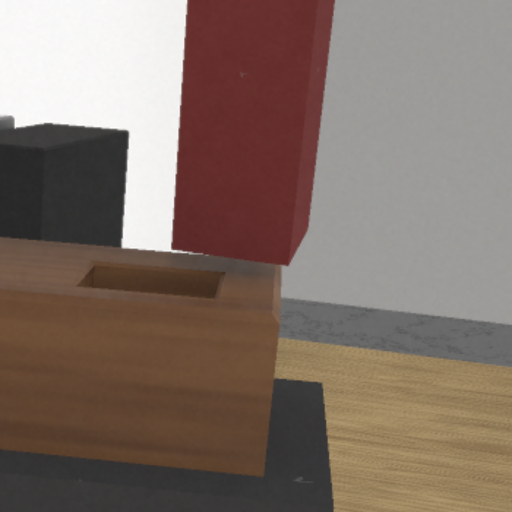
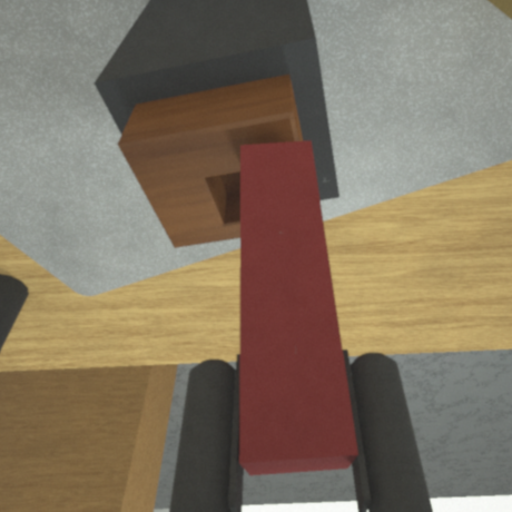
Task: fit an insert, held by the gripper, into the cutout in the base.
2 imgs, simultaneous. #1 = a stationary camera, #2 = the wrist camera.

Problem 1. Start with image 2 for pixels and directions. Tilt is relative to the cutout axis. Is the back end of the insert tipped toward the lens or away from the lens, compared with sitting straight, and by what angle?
Away from the lens, 10°
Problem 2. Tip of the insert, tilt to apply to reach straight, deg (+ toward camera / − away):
-10°
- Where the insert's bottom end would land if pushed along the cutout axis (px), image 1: (238, 269)
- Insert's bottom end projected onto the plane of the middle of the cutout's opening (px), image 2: (276, 155)
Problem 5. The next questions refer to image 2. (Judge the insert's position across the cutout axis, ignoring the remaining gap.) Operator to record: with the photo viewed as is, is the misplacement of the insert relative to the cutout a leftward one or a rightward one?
Rightward
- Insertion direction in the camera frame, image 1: [-0.06, 0.95, 0.31]
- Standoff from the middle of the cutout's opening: 6 mm
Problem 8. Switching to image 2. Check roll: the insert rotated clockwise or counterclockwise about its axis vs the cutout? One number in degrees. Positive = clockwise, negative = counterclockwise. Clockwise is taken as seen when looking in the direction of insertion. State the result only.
9
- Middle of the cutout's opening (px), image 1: (151, 278)
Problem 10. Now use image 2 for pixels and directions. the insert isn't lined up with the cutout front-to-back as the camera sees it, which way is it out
forward, toward the camera
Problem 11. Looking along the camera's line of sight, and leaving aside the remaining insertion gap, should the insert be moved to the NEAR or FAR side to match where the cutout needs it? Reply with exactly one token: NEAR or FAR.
FAR
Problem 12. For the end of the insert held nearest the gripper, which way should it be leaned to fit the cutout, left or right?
left
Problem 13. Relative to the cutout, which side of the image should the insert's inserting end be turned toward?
Right
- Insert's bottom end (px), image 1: (241, 239)
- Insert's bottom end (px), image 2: (277, 166)
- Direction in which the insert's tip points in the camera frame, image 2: [-0.06, -0.76, 0.64]
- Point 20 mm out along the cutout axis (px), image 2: (243, 241)
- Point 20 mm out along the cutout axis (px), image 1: (159, 158)
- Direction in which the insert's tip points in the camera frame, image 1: [-0.04, 0.88, 0.47]
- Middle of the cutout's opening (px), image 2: (245, 198)
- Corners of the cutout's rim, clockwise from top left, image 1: (94, 261), (221, 272), (214, 297), (73, 285)
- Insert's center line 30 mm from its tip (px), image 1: (257, 68)
